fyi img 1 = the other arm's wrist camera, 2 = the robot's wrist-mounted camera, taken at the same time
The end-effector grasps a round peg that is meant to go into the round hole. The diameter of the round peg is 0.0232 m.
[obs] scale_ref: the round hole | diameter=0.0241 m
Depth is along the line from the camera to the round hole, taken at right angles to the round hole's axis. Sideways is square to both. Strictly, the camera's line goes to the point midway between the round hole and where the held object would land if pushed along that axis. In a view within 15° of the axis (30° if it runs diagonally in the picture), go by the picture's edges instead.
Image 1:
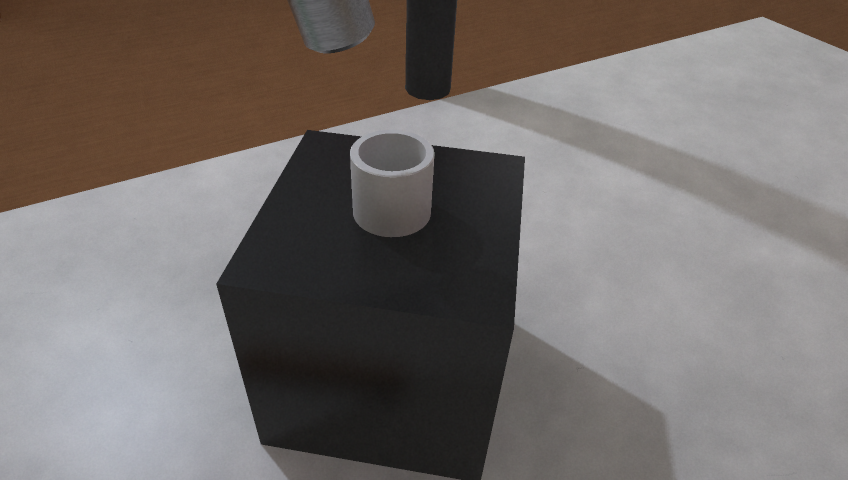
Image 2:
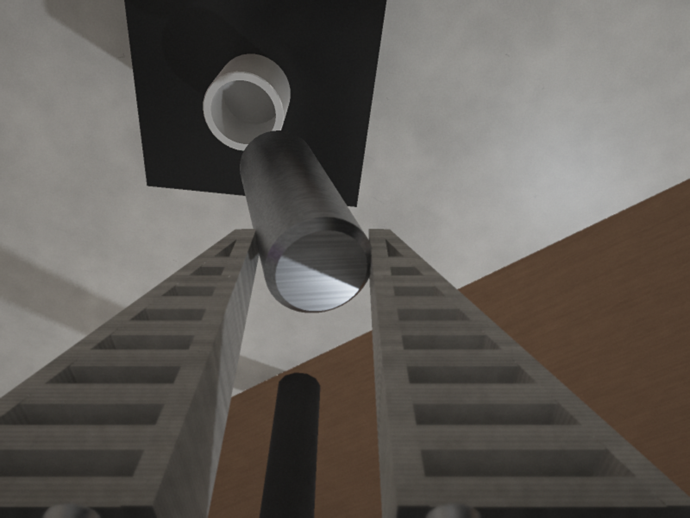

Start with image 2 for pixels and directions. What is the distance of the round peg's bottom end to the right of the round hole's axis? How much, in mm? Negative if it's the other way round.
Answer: 16.5
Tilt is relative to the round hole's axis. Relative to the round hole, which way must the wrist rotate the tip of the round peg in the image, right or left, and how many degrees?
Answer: Right, 12 degrees
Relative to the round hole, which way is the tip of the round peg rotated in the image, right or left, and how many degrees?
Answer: Left, 12 degrees
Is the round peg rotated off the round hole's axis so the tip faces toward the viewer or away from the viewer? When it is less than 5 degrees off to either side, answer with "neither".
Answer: Away
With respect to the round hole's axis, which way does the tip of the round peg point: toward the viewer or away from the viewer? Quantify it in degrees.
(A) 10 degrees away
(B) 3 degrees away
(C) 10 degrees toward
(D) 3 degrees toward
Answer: A
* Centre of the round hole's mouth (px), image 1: [392, 151]
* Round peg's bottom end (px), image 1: [341, 37]
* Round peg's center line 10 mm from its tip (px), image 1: [330, 7]
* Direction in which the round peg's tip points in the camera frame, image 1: [0.22, 0.69, 0.69]
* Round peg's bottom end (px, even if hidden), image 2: [277, 165]
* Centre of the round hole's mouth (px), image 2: [243, 113]
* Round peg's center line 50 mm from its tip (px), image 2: [308, 240]
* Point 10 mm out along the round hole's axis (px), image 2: [238, 122]
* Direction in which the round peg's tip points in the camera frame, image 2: [-0.26, -0.49, 0.83]
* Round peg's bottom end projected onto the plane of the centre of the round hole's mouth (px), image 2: [288, 122]
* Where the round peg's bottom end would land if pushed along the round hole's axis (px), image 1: [347, 143]
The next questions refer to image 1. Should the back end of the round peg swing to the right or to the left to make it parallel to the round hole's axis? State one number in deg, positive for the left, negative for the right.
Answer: -15
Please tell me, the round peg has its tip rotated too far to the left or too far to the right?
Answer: Too far to the right.
